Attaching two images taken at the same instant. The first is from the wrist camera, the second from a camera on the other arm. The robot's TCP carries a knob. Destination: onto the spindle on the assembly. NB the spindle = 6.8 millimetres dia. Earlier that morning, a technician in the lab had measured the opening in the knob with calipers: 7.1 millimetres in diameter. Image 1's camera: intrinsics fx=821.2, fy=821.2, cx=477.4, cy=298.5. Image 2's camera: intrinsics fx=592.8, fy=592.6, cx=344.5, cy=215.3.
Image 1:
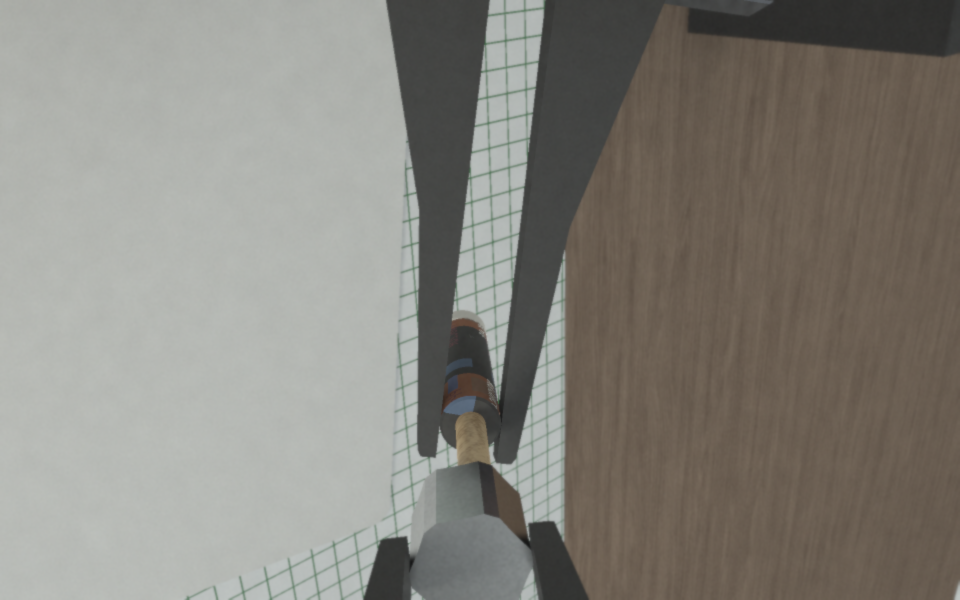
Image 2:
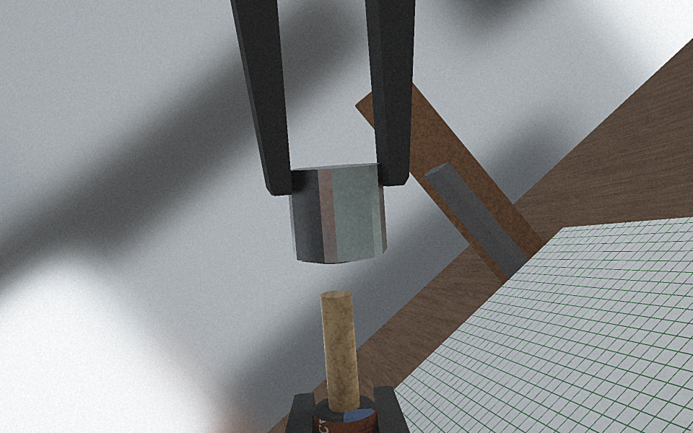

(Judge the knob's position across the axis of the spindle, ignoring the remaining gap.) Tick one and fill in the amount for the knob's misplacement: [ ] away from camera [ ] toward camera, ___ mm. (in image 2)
Away from camera, 2 mm
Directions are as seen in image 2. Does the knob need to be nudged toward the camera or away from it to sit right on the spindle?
Toward it
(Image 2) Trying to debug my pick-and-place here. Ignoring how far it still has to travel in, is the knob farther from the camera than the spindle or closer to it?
Farther
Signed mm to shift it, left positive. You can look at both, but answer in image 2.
2 mm
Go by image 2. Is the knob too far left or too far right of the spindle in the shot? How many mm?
Right, 2 mm
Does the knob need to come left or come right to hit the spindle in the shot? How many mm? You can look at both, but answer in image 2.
Left, 2 mm
